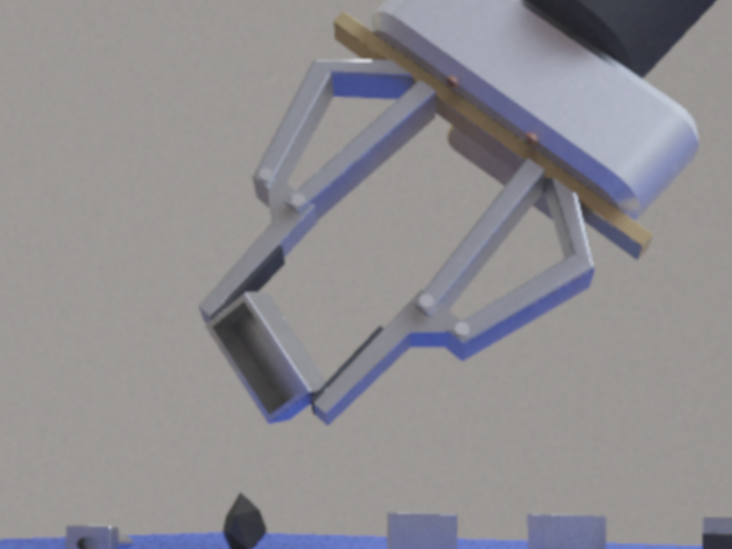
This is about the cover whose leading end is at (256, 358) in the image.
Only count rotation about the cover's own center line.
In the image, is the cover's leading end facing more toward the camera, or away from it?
toward
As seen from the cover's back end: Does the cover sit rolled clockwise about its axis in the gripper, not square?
no
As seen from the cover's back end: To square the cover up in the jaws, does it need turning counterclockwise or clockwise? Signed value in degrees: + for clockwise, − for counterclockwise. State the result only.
+16
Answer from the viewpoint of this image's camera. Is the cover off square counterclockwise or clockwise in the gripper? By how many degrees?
clockwise, 16 deg
